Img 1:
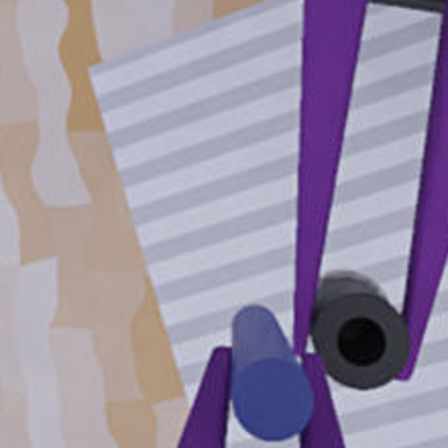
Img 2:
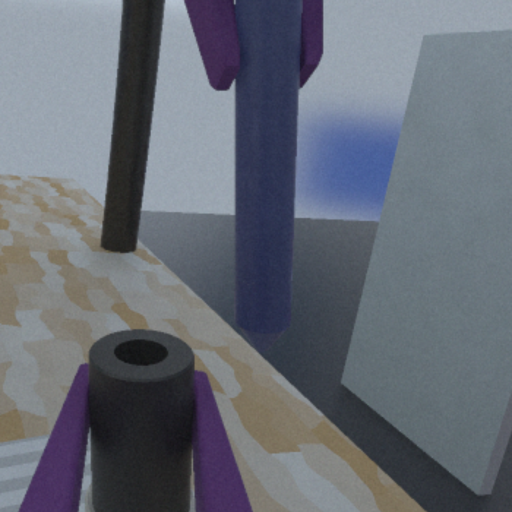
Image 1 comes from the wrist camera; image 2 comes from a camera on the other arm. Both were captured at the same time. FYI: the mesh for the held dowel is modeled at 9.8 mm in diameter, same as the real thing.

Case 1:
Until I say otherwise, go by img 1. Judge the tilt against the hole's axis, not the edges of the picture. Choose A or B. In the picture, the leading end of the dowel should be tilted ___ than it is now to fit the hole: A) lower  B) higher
B
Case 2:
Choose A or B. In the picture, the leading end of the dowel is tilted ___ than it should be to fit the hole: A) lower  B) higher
A
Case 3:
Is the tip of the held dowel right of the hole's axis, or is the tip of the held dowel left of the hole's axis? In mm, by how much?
22.1 mm left
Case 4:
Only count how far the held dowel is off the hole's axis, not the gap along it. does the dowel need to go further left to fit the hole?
no
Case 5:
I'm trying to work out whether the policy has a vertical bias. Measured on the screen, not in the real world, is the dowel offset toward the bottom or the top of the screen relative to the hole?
Top
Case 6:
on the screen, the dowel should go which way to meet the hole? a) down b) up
a
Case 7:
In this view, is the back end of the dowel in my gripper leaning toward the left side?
No
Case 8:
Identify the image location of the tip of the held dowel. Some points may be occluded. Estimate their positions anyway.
(254, 325)
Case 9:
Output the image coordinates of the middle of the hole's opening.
(361, 341)
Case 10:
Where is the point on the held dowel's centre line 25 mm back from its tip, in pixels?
(258, 343)
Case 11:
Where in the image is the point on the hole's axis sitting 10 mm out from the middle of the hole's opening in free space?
(367, 351)
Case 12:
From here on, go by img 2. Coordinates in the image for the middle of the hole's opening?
(140, 351)
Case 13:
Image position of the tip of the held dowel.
(261, 348)
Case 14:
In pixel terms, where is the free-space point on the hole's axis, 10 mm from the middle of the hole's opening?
(141, 302)
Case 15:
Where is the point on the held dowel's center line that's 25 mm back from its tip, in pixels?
(263, 220)
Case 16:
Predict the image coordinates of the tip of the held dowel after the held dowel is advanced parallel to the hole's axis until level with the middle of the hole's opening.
(261, 352)
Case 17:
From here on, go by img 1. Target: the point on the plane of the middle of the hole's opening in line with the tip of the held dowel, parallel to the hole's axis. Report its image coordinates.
(254, 324)
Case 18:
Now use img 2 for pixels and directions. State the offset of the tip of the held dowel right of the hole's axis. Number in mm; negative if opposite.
22.1
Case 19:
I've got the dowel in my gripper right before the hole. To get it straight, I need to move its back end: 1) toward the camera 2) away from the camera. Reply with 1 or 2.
2
